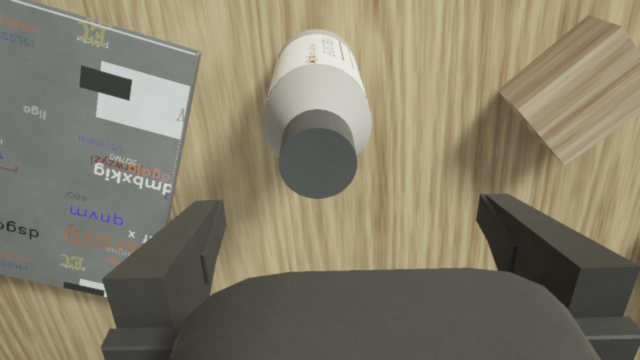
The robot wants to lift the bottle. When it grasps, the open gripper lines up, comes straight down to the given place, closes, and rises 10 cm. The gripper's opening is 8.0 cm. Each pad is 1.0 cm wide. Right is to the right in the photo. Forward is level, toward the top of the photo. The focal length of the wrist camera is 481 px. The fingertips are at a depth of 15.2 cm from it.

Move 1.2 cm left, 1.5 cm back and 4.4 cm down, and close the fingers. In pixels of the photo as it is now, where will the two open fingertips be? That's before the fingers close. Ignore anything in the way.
(216, 185) and (410, 181)

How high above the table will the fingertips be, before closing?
10.3 cm

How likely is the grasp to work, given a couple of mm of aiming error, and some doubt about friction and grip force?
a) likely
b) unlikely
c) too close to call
c

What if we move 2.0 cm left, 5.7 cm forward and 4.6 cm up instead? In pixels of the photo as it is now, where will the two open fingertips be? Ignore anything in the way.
(40, 76) and (493, 66)

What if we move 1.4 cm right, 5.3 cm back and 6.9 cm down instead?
(286, 229) and (448, 226)

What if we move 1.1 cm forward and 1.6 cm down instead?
(229, 158) and (468, 152)
